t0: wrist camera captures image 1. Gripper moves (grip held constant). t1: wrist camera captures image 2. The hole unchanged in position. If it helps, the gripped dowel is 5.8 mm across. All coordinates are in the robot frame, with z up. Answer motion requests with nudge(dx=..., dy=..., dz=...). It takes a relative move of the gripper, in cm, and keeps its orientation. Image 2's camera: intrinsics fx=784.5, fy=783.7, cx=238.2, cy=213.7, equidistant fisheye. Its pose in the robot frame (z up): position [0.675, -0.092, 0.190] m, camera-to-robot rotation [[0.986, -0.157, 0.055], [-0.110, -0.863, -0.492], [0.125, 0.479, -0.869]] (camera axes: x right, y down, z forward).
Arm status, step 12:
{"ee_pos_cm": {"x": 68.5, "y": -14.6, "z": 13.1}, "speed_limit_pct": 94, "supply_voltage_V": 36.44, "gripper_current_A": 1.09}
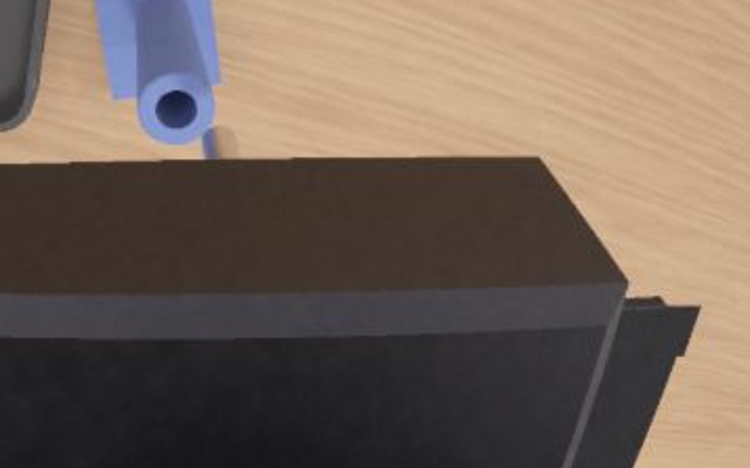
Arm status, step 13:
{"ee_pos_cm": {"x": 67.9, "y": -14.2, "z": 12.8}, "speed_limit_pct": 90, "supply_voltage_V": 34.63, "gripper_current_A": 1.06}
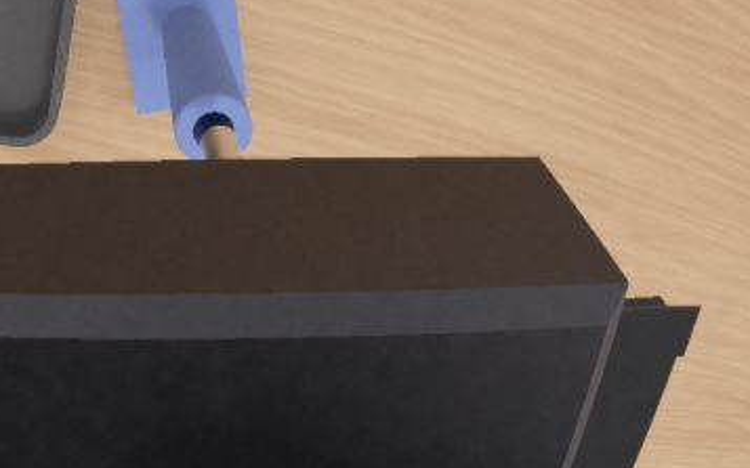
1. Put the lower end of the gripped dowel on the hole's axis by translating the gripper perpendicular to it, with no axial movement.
nudge(dx=0.0, dy=-0.2, dz=0.0)
